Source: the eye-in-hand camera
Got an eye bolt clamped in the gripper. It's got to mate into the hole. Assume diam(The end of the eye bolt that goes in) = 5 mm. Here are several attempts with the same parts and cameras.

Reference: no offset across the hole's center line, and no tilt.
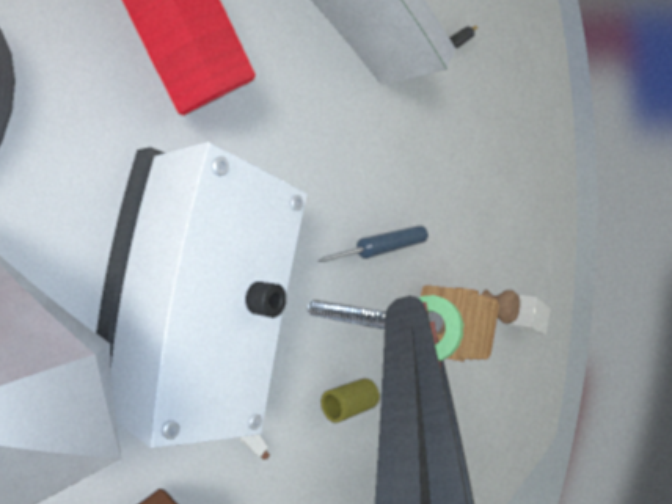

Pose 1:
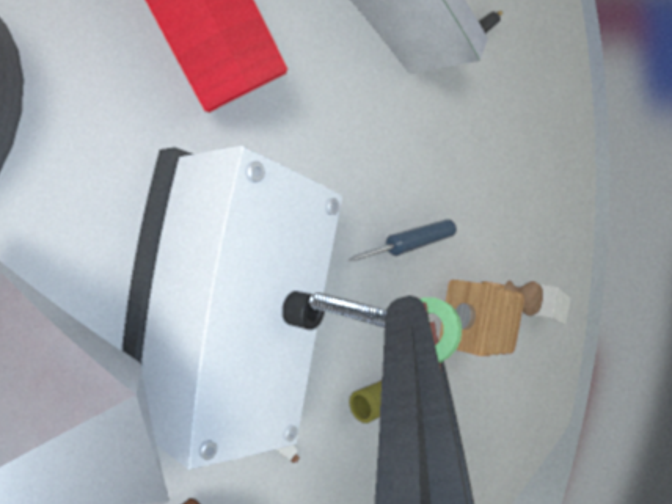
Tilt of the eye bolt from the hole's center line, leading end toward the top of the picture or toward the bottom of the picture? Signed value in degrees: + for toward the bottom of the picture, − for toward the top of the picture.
-3
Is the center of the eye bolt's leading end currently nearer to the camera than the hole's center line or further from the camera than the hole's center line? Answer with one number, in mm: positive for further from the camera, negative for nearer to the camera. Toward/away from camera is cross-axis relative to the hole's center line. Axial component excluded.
-2.1
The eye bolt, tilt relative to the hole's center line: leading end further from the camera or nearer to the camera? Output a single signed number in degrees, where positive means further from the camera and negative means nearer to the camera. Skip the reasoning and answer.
+1
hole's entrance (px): (314,312)
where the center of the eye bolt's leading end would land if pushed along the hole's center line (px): (312,299)
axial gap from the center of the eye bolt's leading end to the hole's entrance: 1.1 mm

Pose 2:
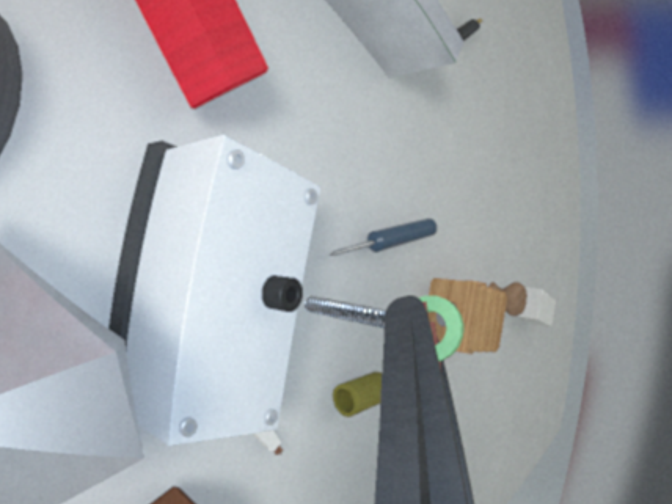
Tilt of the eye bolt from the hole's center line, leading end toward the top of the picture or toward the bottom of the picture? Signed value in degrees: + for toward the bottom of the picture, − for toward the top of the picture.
-2
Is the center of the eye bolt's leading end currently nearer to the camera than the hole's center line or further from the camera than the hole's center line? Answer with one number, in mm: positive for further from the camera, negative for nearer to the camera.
-4.1
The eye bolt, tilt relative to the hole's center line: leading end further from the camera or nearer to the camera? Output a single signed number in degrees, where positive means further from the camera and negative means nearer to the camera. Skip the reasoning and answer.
-3
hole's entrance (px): (292,295)
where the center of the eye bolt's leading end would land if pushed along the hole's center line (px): (282,299)
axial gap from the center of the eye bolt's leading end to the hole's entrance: 10.2 mm

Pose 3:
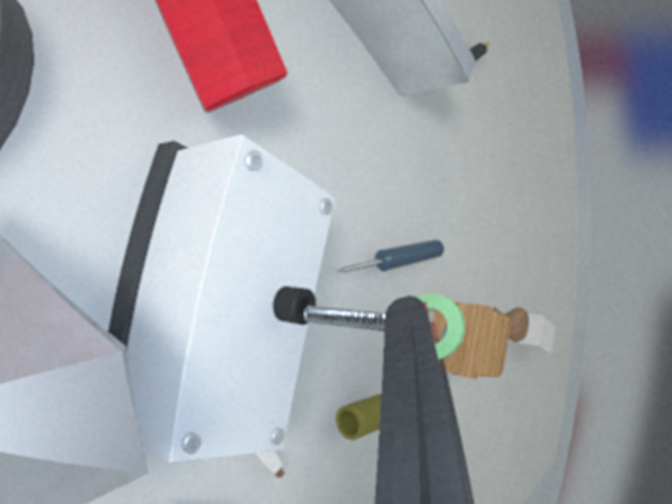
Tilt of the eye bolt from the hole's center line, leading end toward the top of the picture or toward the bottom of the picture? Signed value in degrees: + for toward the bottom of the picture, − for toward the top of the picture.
+3
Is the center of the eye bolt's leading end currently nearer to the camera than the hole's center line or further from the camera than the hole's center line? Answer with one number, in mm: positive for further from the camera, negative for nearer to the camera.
-1.2
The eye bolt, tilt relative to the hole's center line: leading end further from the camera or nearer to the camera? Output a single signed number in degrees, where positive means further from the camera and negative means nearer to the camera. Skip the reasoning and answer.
-2
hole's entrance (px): (305,307)
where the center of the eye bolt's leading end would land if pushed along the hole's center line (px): (302,312)
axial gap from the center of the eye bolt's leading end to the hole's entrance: 2.6 mm

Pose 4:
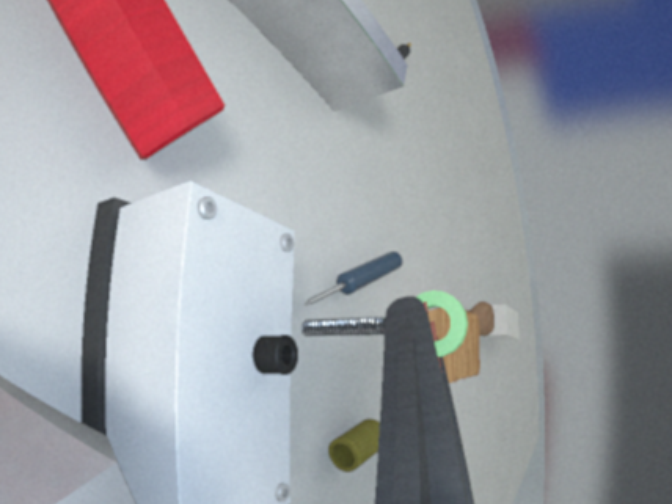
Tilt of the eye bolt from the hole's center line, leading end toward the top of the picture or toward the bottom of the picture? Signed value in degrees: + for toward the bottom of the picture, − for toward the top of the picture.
0
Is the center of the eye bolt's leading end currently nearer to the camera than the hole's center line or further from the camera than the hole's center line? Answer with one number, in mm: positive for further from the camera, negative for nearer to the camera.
+5.3
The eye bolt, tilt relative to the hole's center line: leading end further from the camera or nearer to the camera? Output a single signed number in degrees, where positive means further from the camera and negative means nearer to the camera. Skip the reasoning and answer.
0
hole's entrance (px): (288,354)
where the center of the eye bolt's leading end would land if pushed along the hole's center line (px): (298,328)
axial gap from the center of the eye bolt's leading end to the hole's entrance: 2.1 mm

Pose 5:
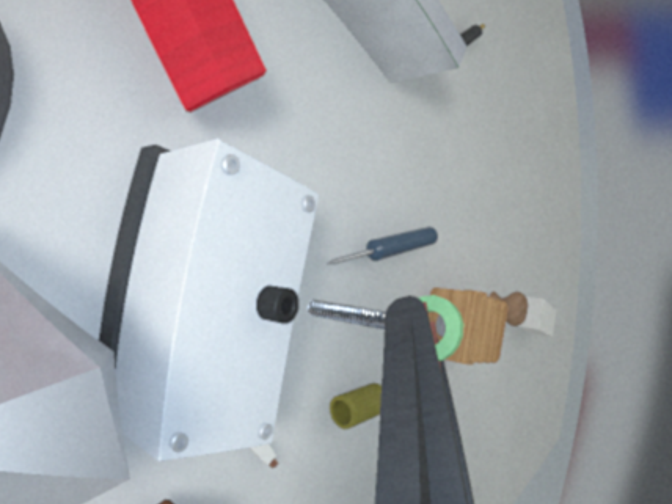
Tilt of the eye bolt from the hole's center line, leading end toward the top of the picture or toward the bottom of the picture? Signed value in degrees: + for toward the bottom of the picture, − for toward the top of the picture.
0
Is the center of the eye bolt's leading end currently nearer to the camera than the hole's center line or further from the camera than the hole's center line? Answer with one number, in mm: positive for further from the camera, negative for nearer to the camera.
+1.7
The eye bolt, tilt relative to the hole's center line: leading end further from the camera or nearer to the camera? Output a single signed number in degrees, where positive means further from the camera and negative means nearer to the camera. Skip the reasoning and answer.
0
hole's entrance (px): (288,306)
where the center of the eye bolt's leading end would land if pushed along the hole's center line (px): (292,304)
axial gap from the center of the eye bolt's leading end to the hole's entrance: 7.6 mm

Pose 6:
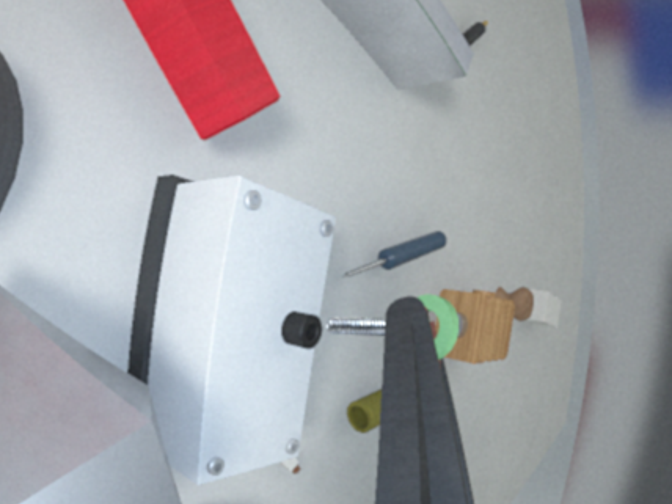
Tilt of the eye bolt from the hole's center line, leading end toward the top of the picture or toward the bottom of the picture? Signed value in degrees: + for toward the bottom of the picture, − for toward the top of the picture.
+6
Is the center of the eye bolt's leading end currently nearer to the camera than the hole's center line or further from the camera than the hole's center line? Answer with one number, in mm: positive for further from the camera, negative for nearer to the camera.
+1.4
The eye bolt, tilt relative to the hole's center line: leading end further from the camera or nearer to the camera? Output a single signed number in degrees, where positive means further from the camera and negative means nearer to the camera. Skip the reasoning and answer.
+17
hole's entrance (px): (312,332)
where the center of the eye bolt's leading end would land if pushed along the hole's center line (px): (317,322)
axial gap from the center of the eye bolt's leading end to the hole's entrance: 5.9 mm
